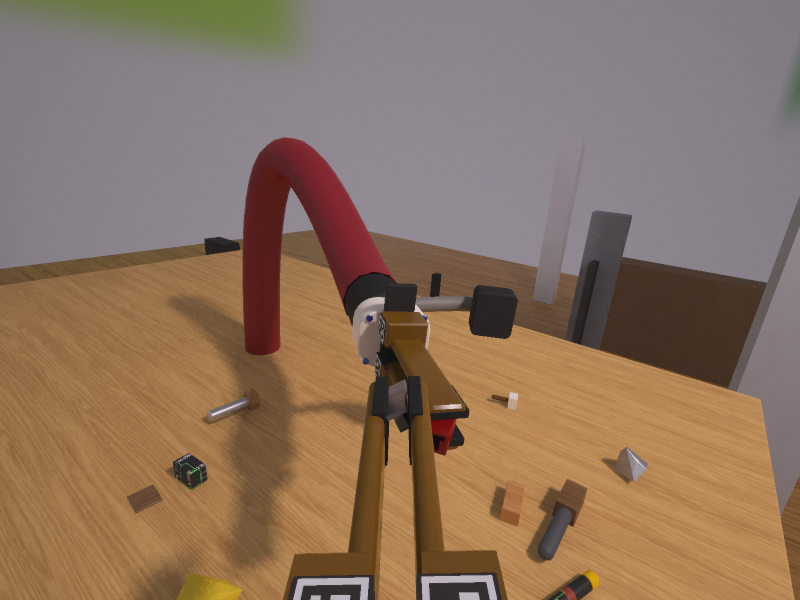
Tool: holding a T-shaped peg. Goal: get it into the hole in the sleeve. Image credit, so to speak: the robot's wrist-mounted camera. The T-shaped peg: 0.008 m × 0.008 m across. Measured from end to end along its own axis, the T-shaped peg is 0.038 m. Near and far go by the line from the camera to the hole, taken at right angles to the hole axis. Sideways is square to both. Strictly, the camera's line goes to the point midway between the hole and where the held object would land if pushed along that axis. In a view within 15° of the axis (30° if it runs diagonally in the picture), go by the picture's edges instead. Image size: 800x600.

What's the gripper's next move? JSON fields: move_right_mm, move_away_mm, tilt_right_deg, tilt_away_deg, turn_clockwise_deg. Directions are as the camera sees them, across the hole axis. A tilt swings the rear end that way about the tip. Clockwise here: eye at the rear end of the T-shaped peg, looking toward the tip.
{"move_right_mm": 24.8, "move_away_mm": 18.9, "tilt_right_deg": -11, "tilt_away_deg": 19, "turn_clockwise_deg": 35}

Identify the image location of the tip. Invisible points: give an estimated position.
(400, 390)

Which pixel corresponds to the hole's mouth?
(435, 442)

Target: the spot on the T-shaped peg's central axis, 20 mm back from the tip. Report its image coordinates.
(400, 404)

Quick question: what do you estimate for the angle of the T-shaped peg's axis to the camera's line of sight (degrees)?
16

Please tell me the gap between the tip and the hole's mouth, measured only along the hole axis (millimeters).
4.1

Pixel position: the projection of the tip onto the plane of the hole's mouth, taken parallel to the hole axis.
(403, 386)
